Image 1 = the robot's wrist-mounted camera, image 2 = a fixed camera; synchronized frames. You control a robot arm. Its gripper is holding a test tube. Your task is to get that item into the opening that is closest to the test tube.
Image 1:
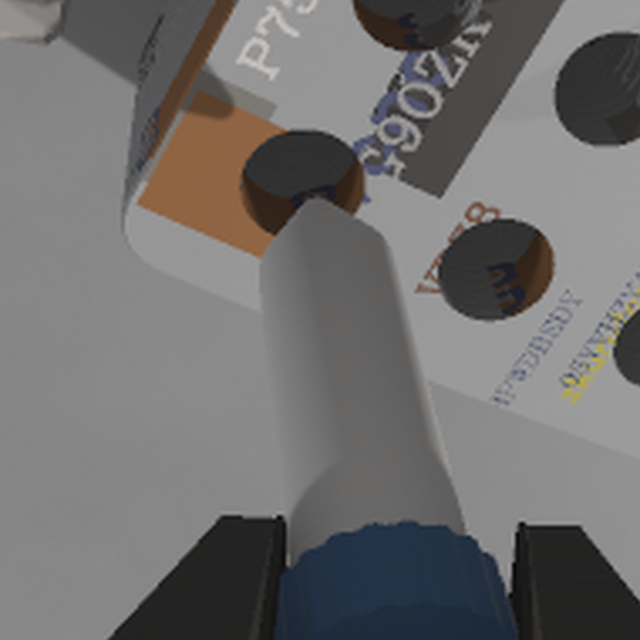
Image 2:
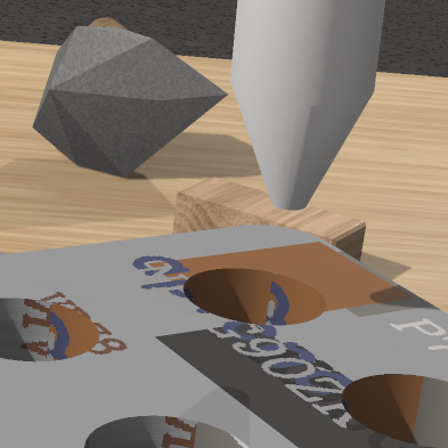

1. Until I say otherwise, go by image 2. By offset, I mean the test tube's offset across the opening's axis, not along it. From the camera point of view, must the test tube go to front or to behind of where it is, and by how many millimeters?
To behind, 2.2 mm
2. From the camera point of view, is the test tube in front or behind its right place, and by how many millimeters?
In front, 2.2 mm
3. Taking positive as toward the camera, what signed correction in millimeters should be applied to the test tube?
-2.2 mm
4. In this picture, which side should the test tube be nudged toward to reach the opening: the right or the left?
It should be nudged toward the left.
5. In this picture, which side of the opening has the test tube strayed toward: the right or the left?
It has strayed toward the right.
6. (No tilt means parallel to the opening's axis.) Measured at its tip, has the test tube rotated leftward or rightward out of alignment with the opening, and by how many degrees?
Rightward, 2°
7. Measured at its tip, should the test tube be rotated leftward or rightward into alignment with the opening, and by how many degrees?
Leftward, 2°
